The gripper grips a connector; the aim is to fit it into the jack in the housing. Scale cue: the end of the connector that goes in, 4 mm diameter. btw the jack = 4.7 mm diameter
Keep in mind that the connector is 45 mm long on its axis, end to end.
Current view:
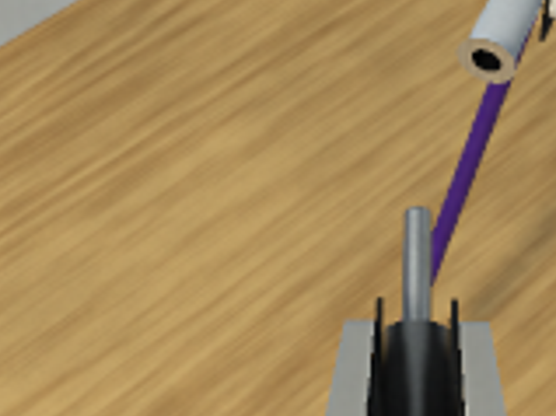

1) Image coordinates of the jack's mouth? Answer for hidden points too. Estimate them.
(486, 60)

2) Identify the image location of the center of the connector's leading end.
(417, 209)

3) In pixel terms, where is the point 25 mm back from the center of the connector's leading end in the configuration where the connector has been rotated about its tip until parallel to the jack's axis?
(345, 357)

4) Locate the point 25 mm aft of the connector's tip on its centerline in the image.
(416, 381)

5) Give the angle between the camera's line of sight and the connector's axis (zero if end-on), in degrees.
64°

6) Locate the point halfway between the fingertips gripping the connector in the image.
(416, 374)

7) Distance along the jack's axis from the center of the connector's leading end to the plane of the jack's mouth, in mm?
26.5 mm

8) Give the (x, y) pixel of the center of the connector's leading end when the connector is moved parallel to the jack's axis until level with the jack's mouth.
(485, 72)

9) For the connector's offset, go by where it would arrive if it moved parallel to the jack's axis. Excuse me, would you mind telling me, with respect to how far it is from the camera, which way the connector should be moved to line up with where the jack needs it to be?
Nearer the camera

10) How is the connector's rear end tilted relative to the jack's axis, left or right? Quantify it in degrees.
right, 23°

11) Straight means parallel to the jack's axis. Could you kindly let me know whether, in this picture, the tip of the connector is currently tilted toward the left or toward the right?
The tip is tilted toward the left.

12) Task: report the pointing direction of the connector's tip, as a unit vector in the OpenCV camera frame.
[0.02, -0.91, 0.42]

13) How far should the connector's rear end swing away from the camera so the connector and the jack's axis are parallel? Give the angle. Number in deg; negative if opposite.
-3
